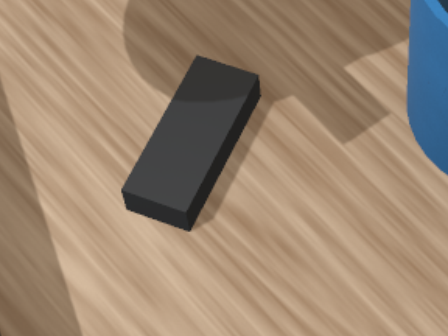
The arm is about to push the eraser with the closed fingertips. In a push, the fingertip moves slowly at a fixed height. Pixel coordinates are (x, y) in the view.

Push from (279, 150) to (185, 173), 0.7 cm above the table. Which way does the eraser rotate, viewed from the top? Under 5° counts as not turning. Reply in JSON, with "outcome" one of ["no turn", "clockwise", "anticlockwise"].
{"outcome": "clockwise"}
